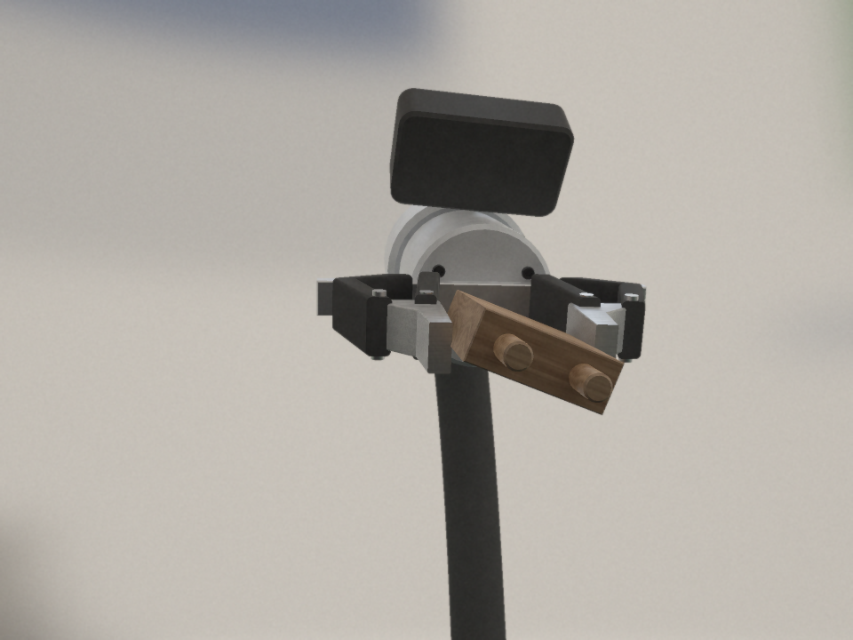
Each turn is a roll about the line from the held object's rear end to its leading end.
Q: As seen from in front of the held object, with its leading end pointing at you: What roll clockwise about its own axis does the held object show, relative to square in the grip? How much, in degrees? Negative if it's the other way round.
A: 21
